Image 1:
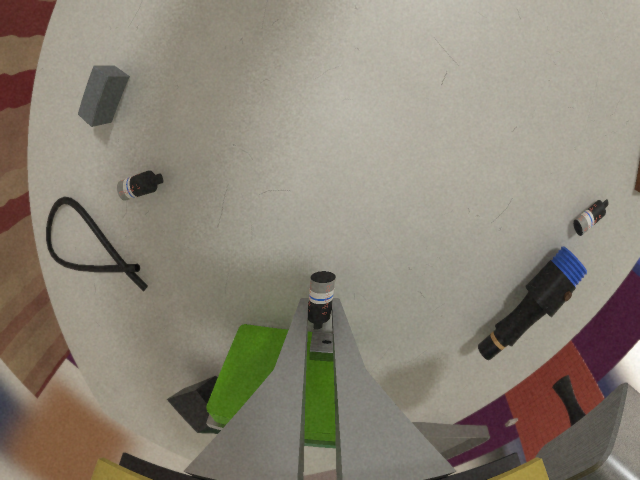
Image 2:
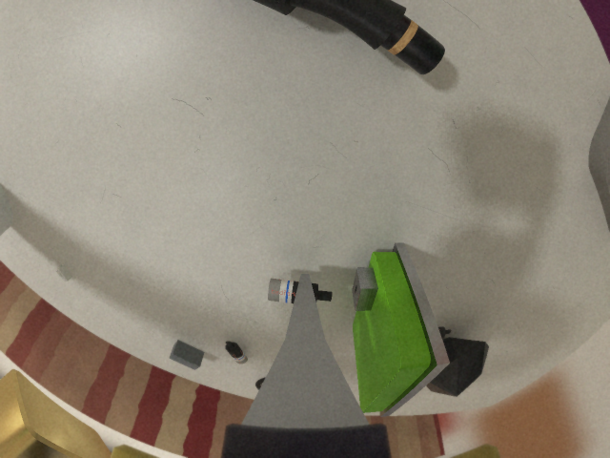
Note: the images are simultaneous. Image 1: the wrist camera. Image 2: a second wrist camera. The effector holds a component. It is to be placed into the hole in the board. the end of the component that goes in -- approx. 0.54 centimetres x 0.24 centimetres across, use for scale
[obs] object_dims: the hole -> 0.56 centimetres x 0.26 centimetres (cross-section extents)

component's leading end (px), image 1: [317, 327]
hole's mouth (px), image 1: [326, 342]
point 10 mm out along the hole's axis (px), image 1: [327, 330]
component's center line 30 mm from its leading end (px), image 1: [322, 281]
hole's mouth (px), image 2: [355, 289]
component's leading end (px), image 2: [331, 296]
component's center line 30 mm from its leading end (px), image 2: [274, 290]
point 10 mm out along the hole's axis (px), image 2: [336, 289]
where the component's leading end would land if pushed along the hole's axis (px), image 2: [354, 296]
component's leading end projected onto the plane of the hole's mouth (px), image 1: [317, 342]
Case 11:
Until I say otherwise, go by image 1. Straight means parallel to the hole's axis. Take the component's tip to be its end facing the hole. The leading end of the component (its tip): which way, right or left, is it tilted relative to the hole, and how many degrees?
Left, 3.1°
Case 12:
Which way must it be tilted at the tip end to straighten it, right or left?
right
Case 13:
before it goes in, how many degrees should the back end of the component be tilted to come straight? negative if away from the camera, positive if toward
+3.3°
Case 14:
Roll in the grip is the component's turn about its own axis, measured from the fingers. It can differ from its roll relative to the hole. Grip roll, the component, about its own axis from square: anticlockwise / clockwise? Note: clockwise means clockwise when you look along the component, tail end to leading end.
anticlockwise
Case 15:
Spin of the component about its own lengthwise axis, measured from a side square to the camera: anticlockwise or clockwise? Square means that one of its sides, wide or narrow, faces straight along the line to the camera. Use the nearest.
anticlockwise
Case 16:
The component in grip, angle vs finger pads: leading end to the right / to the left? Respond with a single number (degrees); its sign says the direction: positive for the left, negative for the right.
4.6
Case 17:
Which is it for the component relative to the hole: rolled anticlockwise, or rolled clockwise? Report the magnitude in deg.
Hard to tell from this view: probably between 25.0 degrees anticlockwise and 57.0 degrees anticlockwise. I'd look again from closer, or from another side.
